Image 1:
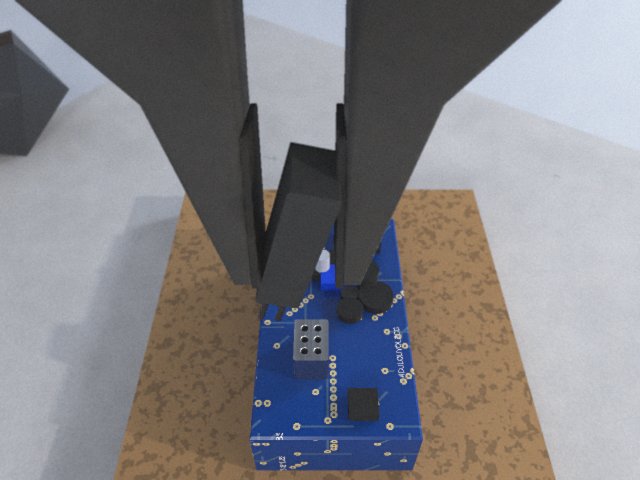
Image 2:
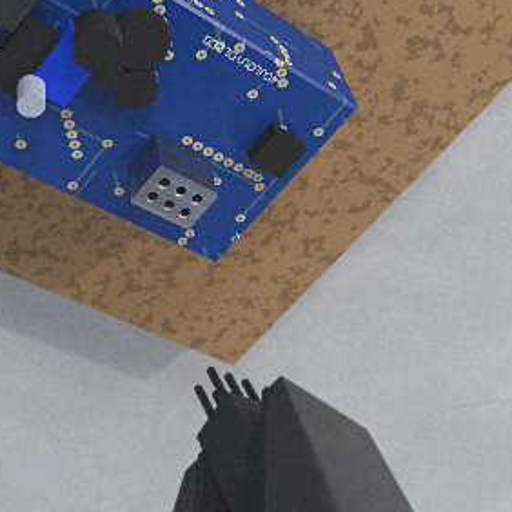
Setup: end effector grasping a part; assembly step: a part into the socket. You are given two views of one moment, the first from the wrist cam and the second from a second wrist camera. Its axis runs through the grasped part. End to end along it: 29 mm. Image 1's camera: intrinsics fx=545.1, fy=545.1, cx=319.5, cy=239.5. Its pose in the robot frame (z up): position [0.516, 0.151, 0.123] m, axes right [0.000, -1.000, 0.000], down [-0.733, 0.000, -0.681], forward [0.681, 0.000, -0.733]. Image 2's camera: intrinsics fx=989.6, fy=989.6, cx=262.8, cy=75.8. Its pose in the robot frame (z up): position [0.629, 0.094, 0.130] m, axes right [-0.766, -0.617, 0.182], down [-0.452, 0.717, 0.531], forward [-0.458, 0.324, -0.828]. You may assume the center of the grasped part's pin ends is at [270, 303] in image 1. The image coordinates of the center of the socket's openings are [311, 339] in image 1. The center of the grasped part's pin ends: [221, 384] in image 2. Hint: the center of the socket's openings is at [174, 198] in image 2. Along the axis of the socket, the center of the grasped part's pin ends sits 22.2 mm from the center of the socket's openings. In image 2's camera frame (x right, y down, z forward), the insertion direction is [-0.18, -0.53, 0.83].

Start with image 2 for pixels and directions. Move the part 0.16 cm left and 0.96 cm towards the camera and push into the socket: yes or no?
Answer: No. Tilt the part's tail end 13° left and 7° away from the camera, pivoting on its tip. Then make that move, and slide it straight in.

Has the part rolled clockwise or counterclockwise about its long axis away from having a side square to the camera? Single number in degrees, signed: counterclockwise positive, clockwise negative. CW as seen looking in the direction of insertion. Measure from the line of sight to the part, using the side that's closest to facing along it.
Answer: 33
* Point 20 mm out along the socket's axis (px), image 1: [309, 272]
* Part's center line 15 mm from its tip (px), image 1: [290, 244]
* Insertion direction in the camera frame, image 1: [0.00, 0.68, 0.73]
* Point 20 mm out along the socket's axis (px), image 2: [194, 314]
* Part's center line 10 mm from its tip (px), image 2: [254, 446]
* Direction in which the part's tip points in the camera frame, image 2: [-0.38, -0.37, 0.85]
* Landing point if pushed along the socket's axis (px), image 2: [196, 251]
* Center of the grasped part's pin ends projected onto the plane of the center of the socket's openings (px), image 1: [278, 375]
